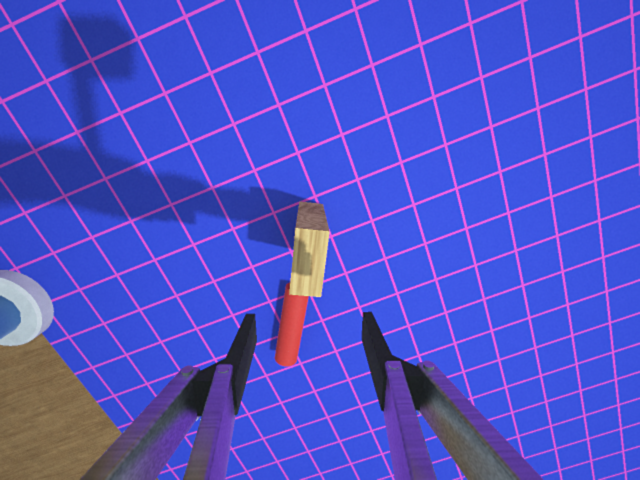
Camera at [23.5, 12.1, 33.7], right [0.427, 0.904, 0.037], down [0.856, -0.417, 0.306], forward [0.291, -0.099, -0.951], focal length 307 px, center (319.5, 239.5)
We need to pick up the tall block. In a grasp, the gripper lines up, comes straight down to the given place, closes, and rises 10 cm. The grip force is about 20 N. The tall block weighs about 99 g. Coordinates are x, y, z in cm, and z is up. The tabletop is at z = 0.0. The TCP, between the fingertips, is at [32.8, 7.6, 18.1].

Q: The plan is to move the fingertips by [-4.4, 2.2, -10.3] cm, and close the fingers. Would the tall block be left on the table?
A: Yes

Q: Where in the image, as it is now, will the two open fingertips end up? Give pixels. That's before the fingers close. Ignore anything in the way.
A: [273, 207] and [345, 207]

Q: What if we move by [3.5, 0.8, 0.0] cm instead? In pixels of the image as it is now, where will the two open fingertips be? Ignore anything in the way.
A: [295, 366] and [395, 364]

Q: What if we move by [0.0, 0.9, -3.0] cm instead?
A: [275, 296] and [367, 295]

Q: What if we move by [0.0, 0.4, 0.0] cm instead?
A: [262, 324] and [368, 323]

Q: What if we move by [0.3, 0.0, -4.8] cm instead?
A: [269, 293] and [353, 292]

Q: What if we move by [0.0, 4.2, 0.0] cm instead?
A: [320, 299] and [428, 297]

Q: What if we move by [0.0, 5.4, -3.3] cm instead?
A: [335, 268] and [426, 267]

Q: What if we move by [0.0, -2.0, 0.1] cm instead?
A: [226, 341] and [331, 339]

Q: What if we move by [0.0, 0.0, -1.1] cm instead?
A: [259, 317] and [359, 315]
